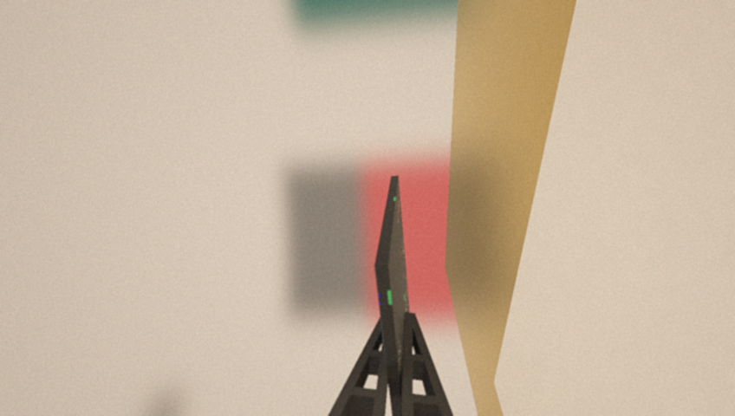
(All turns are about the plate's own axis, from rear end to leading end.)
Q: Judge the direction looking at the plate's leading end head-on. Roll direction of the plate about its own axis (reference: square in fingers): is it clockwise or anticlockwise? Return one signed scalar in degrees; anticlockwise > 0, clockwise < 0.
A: -7

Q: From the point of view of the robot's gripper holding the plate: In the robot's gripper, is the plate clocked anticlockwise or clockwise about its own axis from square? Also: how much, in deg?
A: anticlockwise, 7 degrees

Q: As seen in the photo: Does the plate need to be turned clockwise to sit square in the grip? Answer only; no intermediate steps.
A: yes

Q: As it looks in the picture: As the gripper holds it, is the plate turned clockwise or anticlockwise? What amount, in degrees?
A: anticlockwise, 7 degrees
